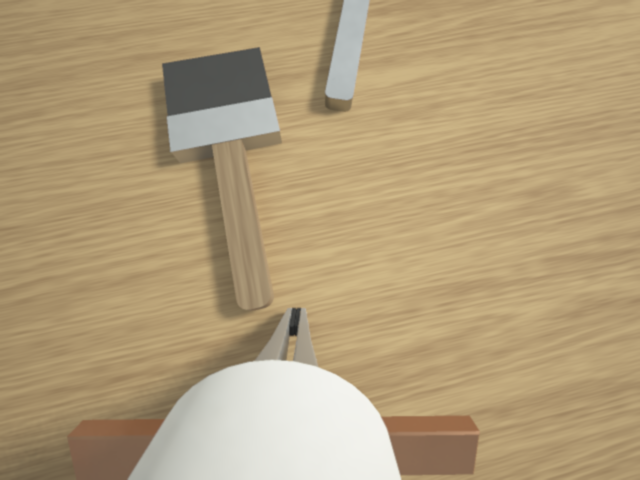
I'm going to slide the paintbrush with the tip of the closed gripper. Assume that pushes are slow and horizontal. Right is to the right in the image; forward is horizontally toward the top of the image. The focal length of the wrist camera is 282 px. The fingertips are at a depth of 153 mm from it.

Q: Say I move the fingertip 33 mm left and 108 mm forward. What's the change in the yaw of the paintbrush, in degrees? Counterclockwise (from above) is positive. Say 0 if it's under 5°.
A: 0
